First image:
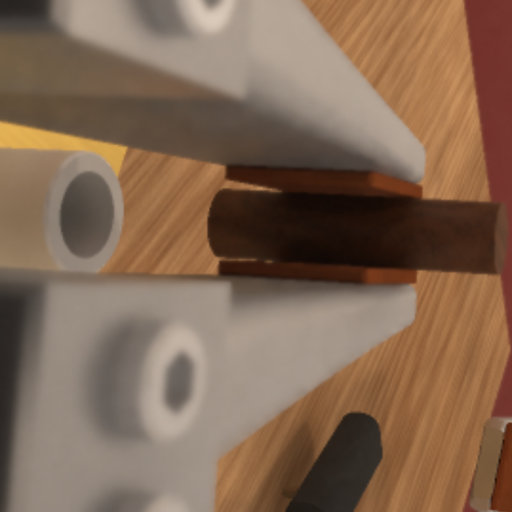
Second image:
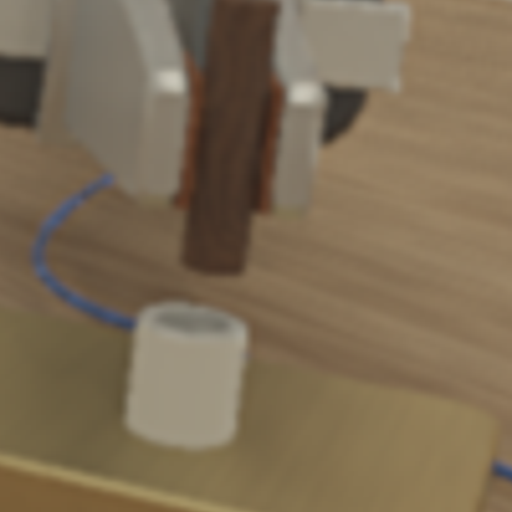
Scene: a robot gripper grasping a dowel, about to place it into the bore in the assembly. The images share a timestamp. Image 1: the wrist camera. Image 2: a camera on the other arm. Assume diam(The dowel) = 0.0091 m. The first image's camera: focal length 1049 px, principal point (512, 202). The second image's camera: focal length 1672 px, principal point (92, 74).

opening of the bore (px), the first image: (88, 214)
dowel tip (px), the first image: (223, 223)
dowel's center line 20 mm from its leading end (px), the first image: (370, 231)
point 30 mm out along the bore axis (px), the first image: (316, 227)
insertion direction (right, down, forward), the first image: [-0.97, -0.04, 0.22]
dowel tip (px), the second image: (212, 265)
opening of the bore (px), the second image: (192, 321)
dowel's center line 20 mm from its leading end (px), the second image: (231, 123)
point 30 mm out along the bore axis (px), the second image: (216, 117)
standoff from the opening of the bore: 11.8 mm
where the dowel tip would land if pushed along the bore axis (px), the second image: (202, 348)
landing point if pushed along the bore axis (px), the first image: (142, 218)
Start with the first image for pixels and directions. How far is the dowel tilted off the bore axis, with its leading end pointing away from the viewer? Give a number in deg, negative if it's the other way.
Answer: -3.3
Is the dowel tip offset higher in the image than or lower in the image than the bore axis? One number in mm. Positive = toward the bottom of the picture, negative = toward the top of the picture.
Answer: 0.1
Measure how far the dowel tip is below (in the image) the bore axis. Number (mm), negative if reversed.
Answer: 0.1
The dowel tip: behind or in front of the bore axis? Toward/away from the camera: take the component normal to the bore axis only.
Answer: behind
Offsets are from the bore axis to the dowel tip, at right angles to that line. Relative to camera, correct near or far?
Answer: Near
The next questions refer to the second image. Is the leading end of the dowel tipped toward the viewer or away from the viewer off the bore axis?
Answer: away
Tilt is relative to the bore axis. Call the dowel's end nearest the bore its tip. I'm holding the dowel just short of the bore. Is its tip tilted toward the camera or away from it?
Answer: Away from the camera.
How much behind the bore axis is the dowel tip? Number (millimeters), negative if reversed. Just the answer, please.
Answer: -11.6
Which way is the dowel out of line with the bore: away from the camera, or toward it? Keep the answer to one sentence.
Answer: It is out of line toward the camera.
